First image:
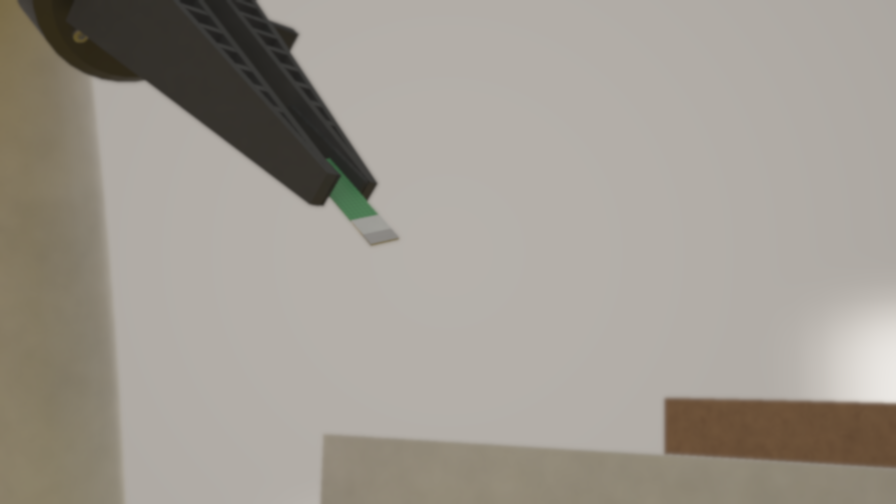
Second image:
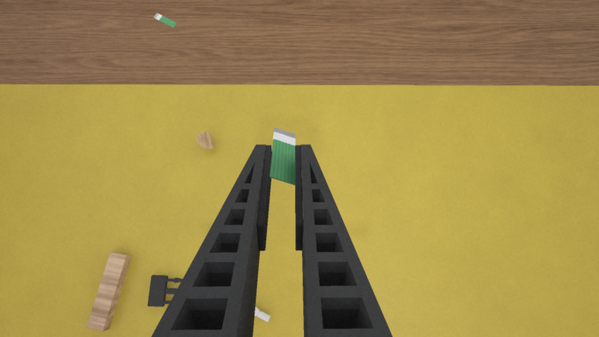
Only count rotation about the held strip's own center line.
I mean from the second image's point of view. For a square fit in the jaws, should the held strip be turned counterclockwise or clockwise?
counterclockwise
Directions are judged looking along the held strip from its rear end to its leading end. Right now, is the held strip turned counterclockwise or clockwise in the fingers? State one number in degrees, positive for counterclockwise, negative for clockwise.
-21
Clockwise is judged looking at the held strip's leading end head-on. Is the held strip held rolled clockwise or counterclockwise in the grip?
counterclockwise
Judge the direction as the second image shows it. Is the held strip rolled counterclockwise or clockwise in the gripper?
clockwise
